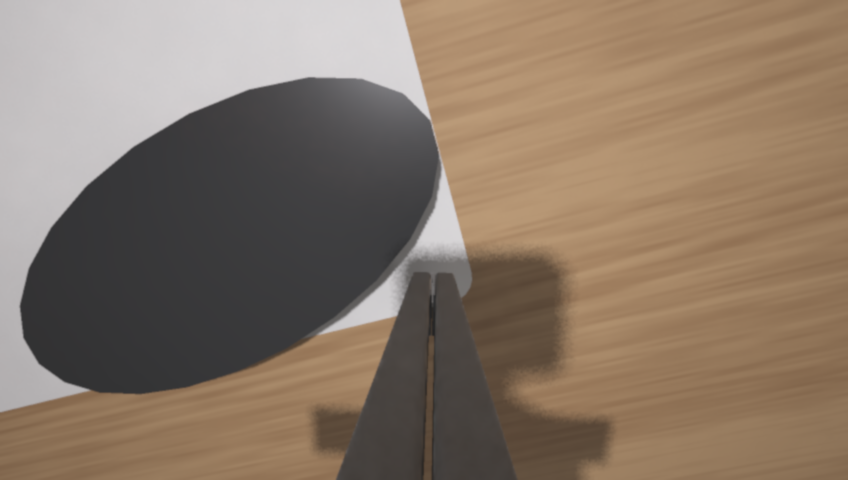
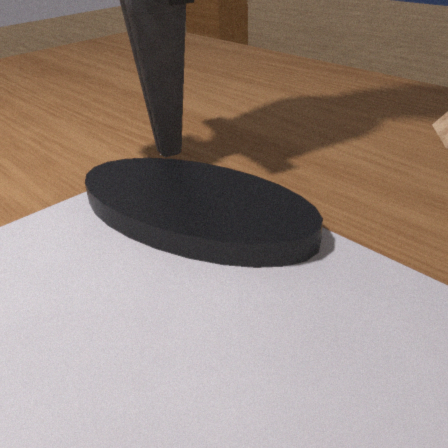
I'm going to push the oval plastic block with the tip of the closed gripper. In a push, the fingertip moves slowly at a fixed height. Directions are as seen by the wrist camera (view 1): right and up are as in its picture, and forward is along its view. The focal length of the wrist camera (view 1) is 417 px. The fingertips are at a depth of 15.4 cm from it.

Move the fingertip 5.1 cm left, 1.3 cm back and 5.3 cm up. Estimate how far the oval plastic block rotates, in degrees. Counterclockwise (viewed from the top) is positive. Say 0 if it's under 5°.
34

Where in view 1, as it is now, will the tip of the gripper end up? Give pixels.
(281, 139)
